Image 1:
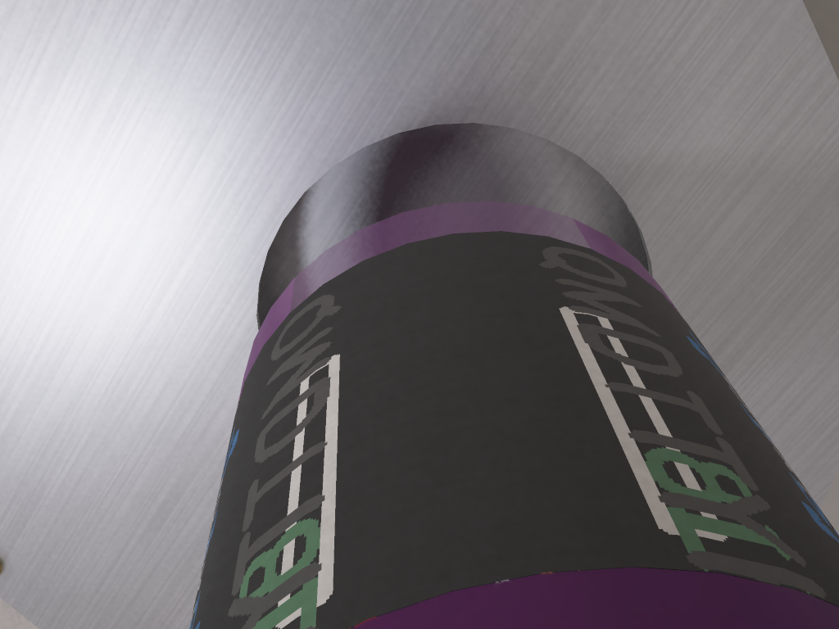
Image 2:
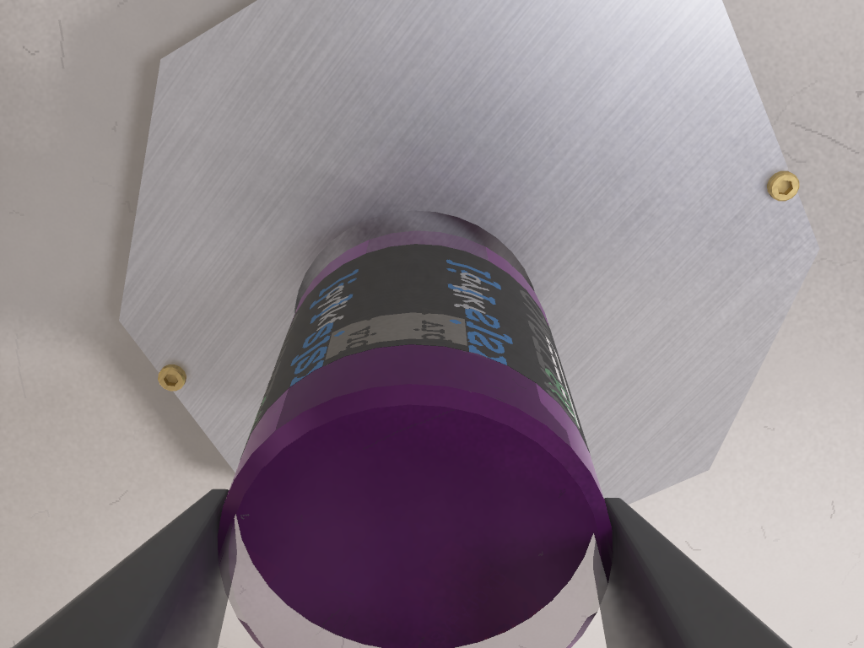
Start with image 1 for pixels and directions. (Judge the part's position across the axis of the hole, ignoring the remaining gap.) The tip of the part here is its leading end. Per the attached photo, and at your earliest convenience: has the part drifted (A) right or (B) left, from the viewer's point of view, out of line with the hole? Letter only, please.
B
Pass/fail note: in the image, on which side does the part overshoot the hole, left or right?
Left
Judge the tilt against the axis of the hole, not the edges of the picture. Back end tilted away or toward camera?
away
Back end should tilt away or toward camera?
toward
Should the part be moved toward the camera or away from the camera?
toward the camera
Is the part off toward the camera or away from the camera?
away from the camera
